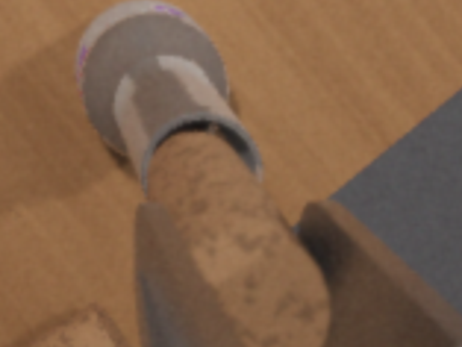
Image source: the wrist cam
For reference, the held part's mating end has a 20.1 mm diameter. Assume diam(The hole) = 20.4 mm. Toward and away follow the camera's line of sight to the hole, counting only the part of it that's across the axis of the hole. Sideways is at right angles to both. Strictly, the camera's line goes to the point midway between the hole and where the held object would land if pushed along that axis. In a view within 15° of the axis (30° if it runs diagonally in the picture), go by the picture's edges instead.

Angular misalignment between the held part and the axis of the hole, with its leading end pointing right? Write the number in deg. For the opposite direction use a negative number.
2
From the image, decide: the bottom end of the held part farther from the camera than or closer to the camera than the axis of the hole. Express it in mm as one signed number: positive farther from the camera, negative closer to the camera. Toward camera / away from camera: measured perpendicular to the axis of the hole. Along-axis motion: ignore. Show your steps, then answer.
Leading end at (194, 179), hole at (202, 173)
Gap along the axis ≈ 14.8 mm
Pushed straight in, it lands at (180, 151)
Its miss has a component of 30.3 px closer to the camera
Scale that way ≈ 5.35 px/mm
Offset = 30.3 / 5.35 = 5.7 mm
Answer: -5.7
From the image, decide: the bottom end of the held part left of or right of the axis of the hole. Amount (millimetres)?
Left, 1.7 mm
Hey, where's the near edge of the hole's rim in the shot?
(176, 126)
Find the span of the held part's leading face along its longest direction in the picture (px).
97 px
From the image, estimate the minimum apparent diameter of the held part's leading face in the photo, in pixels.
95 px
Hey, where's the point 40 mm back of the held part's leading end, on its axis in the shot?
(241, 292)
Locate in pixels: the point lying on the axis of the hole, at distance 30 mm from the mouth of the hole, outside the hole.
(238, 239)
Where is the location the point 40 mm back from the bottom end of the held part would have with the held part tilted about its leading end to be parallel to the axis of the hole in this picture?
(249, 284)
